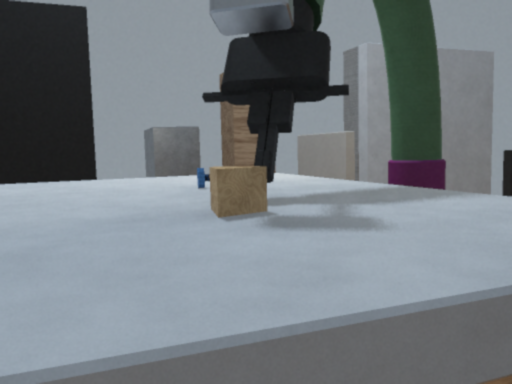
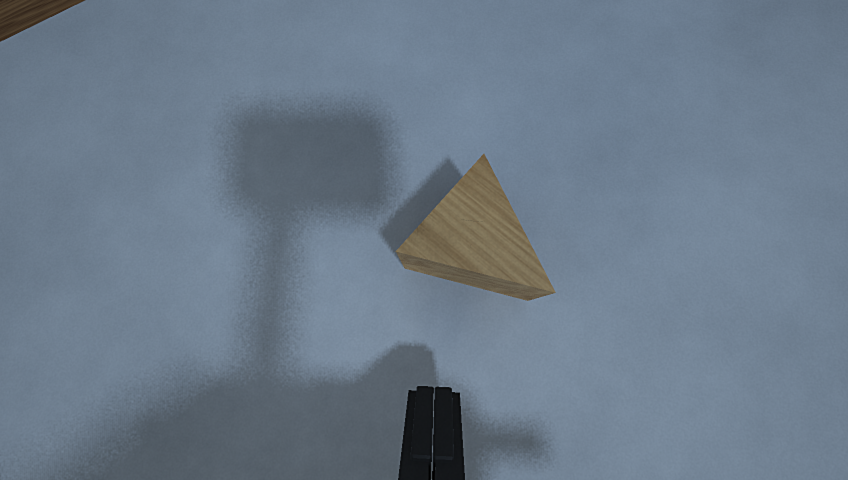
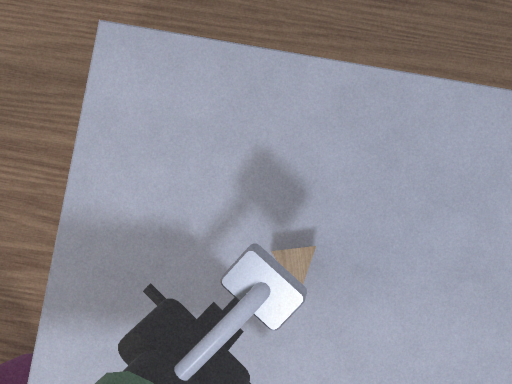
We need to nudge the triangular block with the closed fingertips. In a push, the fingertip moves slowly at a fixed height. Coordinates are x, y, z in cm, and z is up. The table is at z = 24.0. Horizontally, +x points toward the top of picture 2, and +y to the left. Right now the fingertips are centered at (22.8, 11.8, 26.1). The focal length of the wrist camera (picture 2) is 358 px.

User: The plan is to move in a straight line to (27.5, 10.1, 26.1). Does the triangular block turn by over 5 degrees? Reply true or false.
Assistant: true
